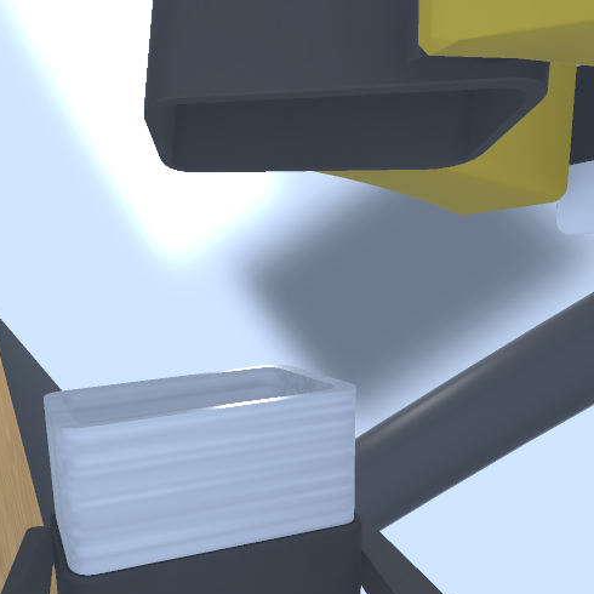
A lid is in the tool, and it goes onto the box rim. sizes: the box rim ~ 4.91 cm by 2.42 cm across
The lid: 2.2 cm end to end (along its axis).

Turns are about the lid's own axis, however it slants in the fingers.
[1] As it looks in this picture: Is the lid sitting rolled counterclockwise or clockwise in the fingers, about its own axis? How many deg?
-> 29 degrees counterclockwise

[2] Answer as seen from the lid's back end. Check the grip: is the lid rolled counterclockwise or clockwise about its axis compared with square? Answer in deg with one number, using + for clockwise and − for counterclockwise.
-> 29

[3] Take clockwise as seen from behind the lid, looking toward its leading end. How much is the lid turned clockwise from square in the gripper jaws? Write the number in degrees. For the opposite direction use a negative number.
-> 29

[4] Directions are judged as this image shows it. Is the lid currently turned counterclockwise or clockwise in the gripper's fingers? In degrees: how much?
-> 29 degrees counterclockwise
